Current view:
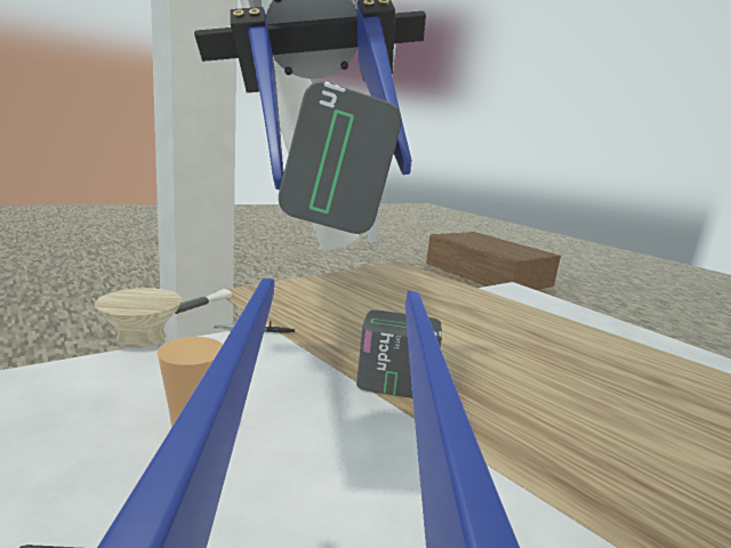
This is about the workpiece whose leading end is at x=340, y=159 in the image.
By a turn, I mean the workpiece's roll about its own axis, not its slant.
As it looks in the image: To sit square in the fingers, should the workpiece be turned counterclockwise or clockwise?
Counterclockwise

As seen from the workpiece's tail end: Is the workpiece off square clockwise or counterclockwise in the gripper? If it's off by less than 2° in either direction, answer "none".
Counterclockwise

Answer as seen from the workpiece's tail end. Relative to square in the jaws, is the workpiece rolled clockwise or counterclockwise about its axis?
Counterclockwise
